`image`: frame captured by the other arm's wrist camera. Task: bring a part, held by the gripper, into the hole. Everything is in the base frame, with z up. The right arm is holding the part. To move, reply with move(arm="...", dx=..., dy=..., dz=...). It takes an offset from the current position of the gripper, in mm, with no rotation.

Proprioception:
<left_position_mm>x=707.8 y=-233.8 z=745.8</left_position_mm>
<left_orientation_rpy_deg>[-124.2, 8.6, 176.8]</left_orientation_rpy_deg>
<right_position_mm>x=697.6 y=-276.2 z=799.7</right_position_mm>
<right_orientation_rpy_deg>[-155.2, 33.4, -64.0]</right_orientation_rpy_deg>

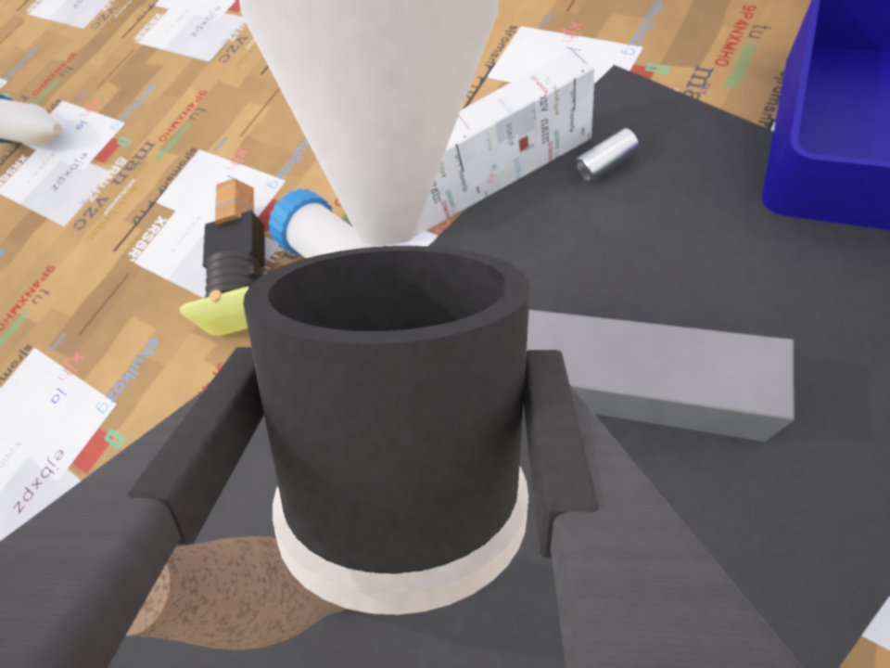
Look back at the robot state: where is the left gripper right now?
x=707.8 y=-233.8 z=745.8
